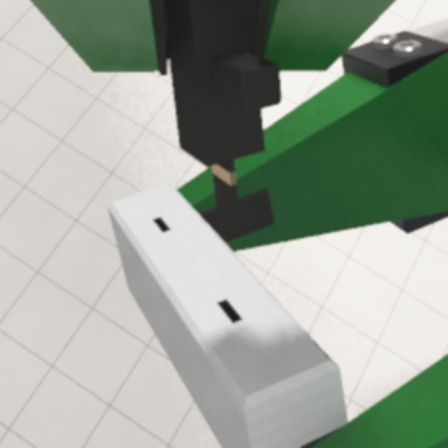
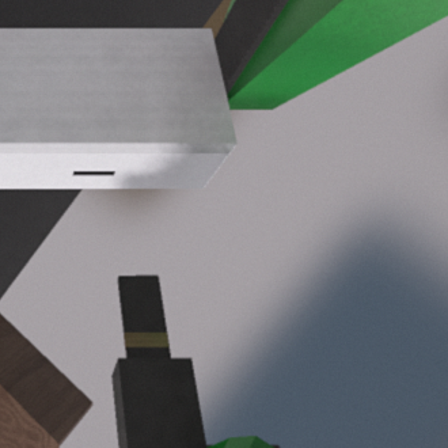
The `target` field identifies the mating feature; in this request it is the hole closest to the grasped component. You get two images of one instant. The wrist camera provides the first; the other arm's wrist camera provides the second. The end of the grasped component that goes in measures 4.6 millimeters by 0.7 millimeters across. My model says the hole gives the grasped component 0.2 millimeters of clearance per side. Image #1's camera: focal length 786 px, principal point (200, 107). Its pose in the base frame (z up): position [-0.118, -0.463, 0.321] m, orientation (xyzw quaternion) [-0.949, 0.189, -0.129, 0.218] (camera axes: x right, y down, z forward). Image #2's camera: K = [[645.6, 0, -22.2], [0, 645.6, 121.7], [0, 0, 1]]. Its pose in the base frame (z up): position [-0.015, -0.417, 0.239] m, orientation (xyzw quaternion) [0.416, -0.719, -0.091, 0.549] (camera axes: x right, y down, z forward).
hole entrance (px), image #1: (229, 310)
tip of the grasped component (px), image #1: (229, 229)
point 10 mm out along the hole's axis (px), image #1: (215, 243)
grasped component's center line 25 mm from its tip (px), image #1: (208, 21)
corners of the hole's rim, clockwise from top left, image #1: (218, 302), (225, 300), (241, 319), (233, 322)
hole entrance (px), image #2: (93, 173)
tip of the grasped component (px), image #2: (137, 276)
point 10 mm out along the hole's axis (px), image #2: (101, 249)
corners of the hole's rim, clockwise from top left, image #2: (74, 171), (114, 171), (112, 175), (73, 175)
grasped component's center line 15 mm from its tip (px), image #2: (156, 416)
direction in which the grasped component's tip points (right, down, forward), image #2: [0.02, -0.82, 0.58]
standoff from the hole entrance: 14 mm
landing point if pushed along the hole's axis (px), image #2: (124, 170)
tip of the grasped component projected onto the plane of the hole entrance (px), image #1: (248, 323)

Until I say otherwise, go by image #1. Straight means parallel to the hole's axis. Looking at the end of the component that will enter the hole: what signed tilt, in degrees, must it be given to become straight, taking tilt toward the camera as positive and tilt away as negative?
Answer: -2°

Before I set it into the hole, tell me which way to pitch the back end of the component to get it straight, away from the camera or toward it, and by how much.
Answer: Toward the camera by 2°

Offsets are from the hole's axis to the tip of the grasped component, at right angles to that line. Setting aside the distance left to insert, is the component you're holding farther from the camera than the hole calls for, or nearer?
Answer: Nearer

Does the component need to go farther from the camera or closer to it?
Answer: Farther from the camera, by 3 mm.

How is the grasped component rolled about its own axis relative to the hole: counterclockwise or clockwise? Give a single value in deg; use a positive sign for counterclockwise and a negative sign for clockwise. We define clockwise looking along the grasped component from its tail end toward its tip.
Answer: 4

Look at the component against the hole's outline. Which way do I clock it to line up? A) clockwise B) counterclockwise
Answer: A

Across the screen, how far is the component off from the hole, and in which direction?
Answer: 2 mm to the right

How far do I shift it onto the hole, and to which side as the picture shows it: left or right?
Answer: 2 mm to the left

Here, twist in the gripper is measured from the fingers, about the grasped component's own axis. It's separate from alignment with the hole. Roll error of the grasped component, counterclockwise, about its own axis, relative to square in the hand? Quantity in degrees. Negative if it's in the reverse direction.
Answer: 25

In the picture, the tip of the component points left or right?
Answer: left

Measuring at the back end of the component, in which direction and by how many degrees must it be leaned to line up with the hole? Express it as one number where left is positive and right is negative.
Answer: +5°

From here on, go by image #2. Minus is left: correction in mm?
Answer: -4 mm
